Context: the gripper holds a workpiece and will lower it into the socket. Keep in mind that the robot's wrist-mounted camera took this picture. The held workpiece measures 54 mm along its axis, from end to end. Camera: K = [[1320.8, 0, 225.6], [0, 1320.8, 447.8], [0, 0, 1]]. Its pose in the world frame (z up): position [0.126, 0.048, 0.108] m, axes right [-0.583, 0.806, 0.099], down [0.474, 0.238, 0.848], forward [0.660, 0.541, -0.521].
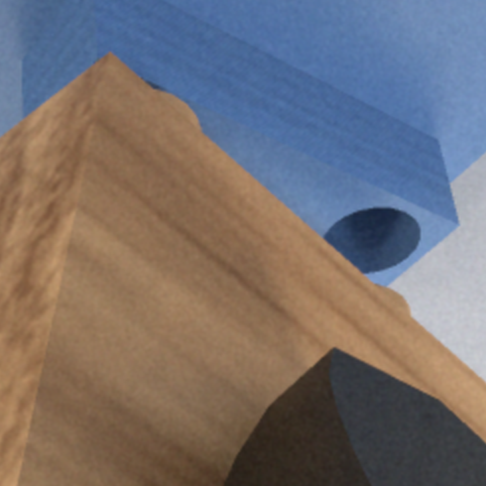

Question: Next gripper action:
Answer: Tilt the workpiece's back end 10° right and 6° away from the camera, pivoting on its leading end. Turn it 11° counterclockwise, as seen from its back end. Shift the workpiece 1.2 mm away from the camera. Then guide it straight in.
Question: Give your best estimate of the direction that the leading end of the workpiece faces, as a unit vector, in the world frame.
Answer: [-0.05, 0.19, -0.98]
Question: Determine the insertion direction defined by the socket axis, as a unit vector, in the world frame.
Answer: [0.00, 0.00, -1.00]
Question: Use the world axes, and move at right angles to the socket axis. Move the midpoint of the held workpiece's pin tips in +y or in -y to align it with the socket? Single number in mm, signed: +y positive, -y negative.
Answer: 0.5
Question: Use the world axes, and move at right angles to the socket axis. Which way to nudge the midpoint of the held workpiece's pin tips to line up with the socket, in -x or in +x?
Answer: +x
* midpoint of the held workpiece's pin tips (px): (264, 224)
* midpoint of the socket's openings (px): (254, 191)
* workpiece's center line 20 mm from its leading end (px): (247, 398)
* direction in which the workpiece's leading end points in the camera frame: [0.08, -0.81, 0.58]
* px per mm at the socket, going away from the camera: 7.3
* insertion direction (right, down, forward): [-0.10, -0.85, 0.52]
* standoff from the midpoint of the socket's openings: 5.3 mm
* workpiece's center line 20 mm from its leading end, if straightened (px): (292, 408)
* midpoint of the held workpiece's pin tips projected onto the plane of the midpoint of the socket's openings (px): (257, 181)
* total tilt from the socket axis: 11°
